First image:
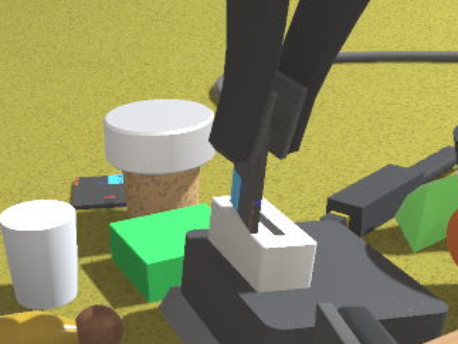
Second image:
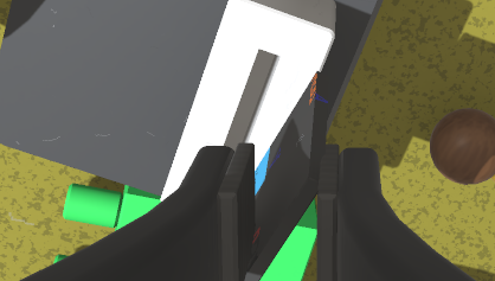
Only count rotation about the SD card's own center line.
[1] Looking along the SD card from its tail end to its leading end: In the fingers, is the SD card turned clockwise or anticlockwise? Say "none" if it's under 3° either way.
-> clockwise
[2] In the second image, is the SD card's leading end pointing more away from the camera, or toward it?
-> away
